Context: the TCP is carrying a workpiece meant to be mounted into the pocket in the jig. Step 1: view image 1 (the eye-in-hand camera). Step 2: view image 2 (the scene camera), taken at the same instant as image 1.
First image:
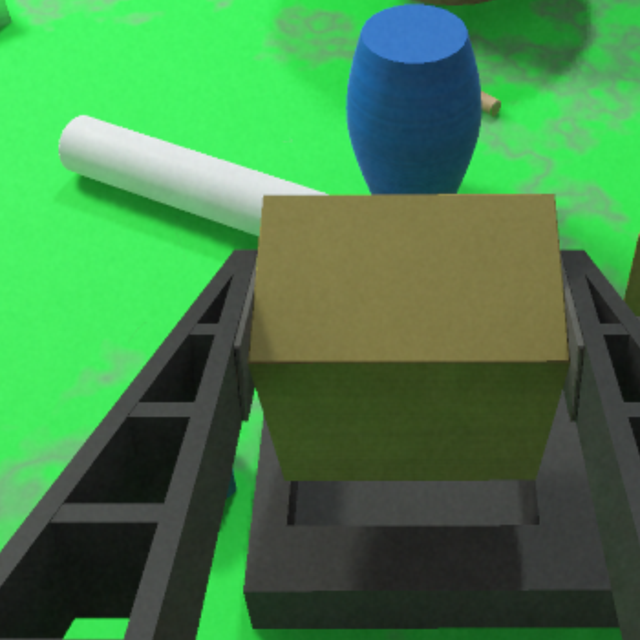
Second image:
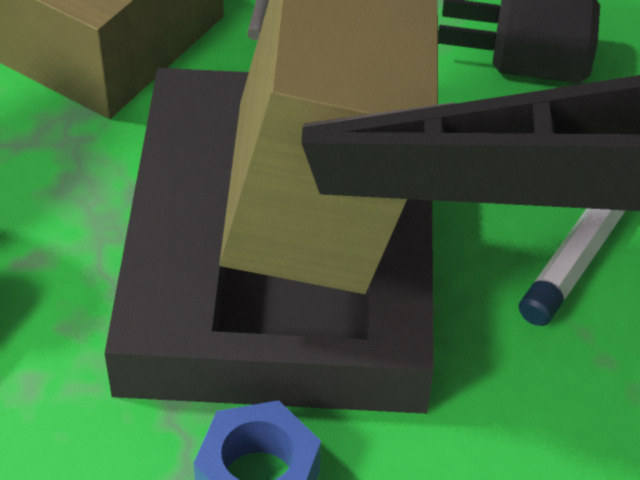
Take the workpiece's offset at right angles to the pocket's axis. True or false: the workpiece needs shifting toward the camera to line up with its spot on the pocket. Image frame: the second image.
False
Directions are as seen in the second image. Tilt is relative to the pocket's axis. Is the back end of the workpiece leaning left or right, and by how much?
Right, 13°
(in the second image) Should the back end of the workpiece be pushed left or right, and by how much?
Left, 13°
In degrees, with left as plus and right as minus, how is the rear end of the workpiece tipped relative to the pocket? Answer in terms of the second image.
-13°
